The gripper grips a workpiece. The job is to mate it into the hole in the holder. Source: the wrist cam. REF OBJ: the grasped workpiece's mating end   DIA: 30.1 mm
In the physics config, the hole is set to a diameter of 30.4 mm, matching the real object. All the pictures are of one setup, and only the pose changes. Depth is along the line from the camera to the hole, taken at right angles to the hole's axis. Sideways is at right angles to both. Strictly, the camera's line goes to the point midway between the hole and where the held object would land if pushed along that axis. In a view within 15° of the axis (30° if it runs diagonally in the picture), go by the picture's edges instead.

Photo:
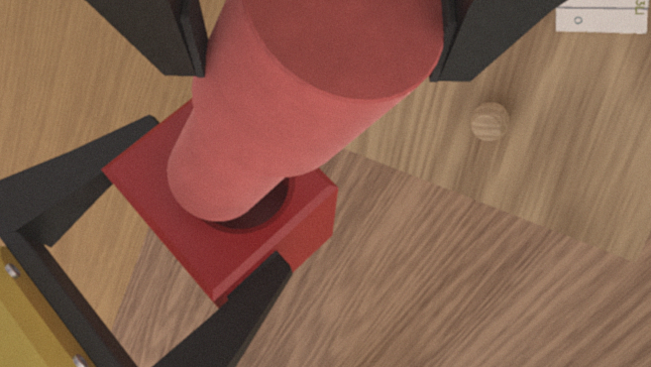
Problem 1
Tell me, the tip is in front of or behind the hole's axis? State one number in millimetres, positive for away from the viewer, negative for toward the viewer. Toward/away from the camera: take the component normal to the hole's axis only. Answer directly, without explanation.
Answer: 2.8
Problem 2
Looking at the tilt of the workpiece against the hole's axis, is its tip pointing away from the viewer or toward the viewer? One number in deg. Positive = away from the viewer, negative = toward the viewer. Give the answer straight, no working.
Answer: 9.1
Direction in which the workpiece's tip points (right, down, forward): [-0.33, 0.37, 0.87]
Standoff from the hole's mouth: 5.0 mm

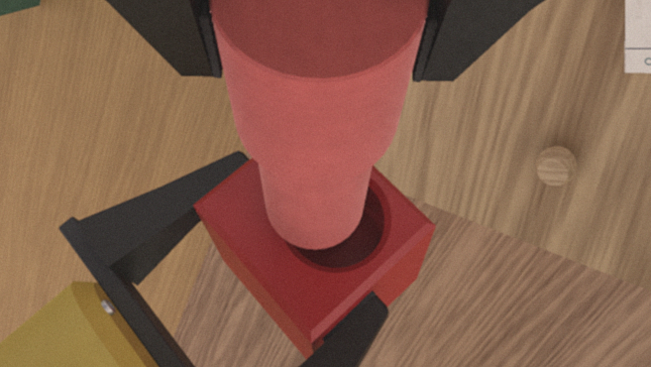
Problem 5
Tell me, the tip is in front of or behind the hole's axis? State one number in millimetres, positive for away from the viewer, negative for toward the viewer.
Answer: 4.8
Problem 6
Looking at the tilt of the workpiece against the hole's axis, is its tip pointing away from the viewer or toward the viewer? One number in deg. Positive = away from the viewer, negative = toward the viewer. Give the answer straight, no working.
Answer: 1.2
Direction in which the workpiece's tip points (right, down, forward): [0.00, 0.47, 0.88]
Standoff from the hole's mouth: 1.0 mm

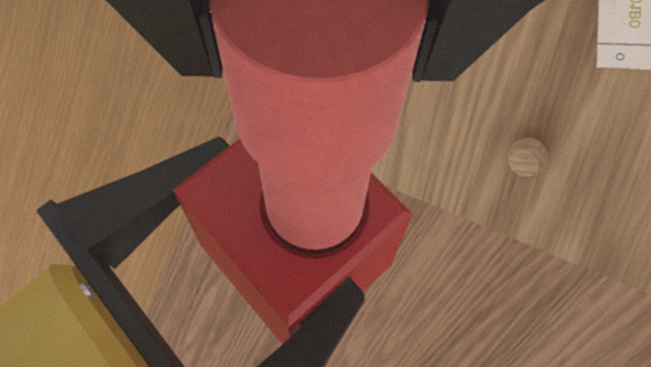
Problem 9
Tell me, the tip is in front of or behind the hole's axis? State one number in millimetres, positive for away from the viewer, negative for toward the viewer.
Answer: 0.0
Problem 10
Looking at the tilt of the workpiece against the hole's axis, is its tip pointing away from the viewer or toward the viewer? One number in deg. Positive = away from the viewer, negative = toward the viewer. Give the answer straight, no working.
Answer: 0.0
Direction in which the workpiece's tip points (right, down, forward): [0.00, 0.47, 0.88]
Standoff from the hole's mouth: 1.2 mm

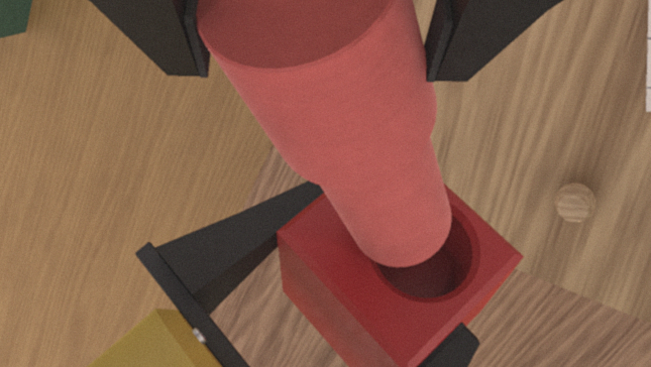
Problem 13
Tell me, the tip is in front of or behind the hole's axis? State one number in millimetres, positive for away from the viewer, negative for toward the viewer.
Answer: 2.6
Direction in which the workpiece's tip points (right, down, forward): [0.28, 0.52, 0.81]
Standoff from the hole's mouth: 6.8 mm

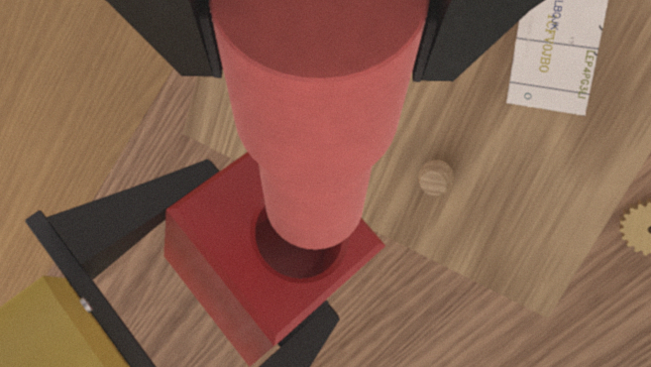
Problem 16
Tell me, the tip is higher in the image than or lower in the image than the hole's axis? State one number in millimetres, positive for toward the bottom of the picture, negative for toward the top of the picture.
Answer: -2.5
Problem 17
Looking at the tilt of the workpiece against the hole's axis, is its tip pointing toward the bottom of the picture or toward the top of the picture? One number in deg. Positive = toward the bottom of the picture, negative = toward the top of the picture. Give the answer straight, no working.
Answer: 1.0
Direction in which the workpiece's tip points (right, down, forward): [0.00, 0.47, 0.88]
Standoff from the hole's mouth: 23.2 mm
